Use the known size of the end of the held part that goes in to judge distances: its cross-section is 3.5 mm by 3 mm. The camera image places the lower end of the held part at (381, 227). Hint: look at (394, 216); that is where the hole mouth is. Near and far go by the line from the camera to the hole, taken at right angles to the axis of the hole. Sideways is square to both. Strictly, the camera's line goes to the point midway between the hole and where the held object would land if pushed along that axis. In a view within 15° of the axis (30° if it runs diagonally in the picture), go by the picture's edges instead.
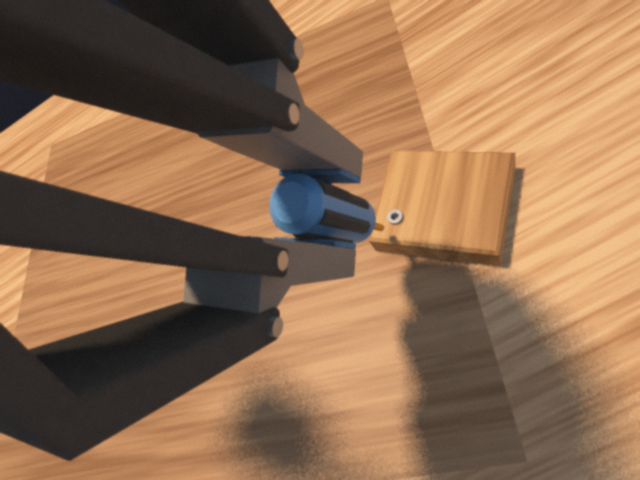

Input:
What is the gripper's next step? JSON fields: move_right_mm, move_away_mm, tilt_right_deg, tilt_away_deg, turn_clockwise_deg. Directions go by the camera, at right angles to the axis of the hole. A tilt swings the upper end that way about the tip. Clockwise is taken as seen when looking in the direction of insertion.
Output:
{"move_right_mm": 8.0, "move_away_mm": 6.4, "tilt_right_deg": 13, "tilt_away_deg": 15, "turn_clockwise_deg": 3}

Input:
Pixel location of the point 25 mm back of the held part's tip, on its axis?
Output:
(361, 222)

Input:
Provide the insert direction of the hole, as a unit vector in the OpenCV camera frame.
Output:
[0.37, 0.39, 0.84]

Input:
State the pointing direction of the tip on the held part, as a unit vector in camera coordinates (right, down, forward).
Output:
[0.44, 0.06, 0.89]

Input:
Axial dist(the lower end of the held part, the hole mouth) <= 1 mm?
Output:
No

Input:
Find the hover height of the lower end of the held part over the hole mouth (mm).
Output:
8.0

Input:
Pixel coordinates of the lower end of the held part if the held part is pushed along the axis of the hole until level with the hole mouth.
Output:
(385, 234)

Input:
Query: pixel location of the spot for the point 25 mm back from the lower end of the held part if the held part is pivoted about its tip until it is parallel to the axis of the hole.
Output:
(365, 202)

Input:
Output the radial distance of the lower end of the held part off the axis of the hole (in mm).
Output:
10.2
